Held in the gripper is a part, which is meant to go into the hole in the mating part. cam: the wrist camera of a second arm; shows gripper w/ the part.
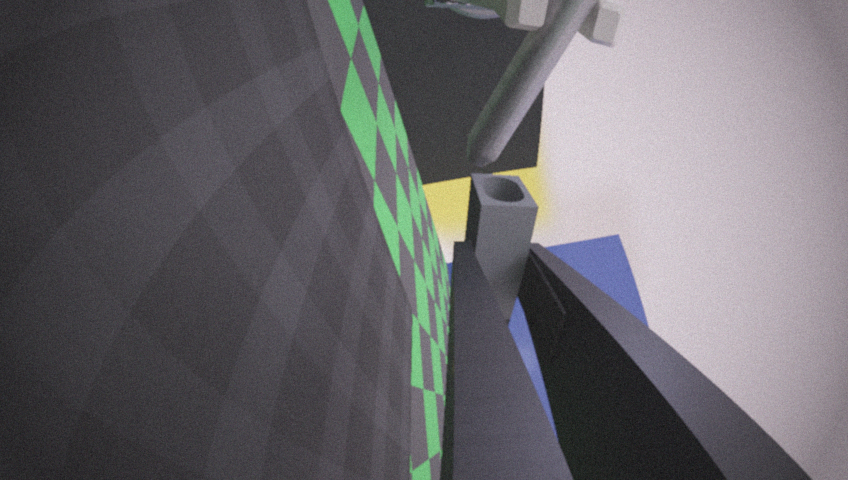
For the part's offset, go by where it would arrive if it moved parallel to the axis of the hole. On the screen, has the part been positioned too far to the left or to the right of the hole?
It has been positioned too far to the left.
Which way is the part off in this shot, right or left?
It's off to the left.
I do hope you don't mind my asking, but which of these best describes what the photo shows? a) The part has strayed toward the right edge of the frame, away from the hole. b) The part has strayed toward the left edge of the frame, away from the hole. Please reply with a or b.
b
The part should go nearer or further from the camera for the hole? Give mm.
Nearer, 6.6 mm.
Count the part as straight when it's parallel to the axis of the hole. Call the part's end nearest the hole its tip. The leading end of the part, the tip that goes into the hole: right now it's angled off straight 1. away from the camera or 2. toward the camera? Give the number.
1
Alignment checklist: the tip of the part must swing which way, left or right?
right
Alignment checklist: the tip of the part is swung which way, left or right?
left
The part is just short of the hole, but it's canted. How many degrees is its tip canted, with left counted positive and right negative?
+24.0°
